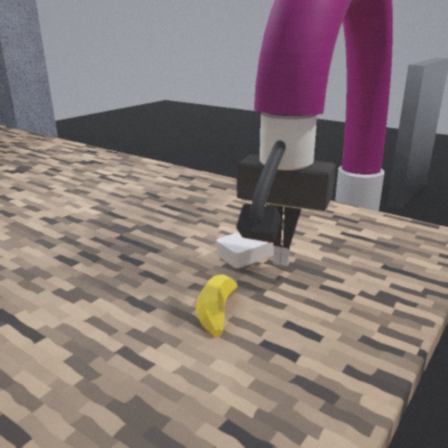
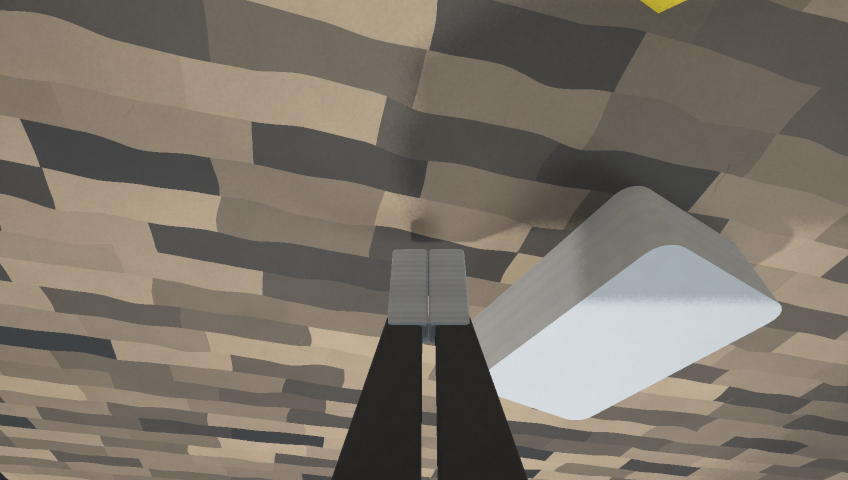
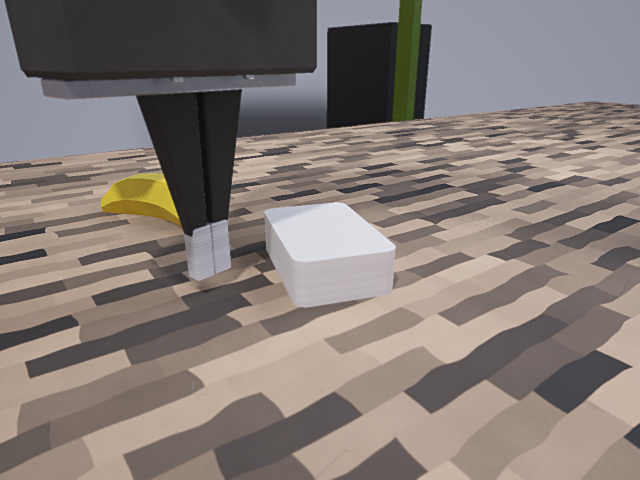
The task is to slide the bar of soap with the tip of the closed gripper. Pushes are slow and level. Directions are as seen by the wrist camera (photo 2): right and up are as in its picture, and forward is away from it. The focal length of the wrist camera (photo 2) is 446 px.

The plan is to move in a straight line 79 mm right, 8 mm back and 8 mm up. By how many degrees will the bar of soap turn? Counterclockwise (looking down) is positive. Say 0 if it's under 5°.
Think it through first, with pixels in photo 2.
The push goes from (428, 258) to (728, 229).
In photo 2, it goes mostly right.
The center of mass is at (601, 320). Projected to the push's height, it's at (599, 314).
The push's line passes above the center of mass.
Pushing right, above the center of mass, turns it clockwise.
Answer: -32

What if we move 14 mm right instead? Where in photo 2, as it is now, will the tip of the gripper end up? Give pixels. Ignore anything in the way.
(478, 258)

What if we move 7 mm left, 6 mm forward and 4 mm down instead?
(404, 271)

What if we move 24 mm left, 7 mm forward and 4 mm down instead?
(346, 271)
